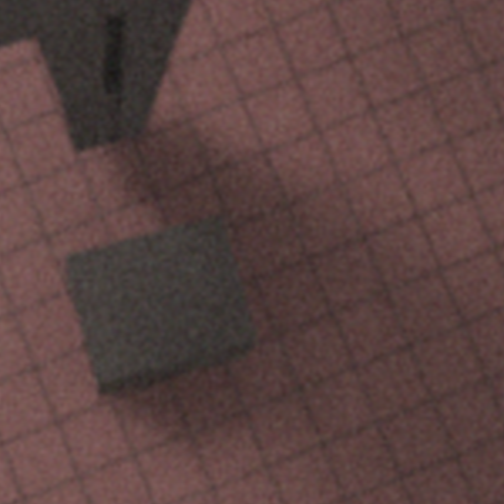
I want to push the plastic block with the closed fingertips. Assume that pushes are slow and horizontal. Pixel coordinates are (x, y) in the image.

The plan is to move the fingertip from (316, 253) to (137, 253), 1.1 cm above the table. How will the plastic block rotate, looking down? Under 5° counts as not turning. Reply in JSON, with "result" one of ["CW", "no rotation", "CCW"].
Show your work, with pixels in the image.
In the image, it goes mostly left.
The center of mass is at (158, 308).
The push's line passes above the center of mass.
Pushing left, above the center of mass, turns it counterclockwise.
Answer: {"result": "CCW"}
